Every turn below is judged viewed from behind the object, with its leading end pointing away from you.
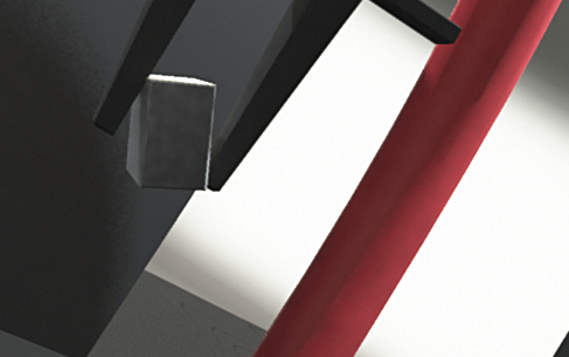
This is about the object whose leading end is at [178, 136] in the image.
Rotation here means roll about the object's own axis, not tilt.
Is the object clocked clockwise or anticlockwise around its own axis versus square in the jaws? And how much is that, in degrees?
25.3° clockwise
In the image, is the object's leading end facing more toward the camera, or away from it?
toward
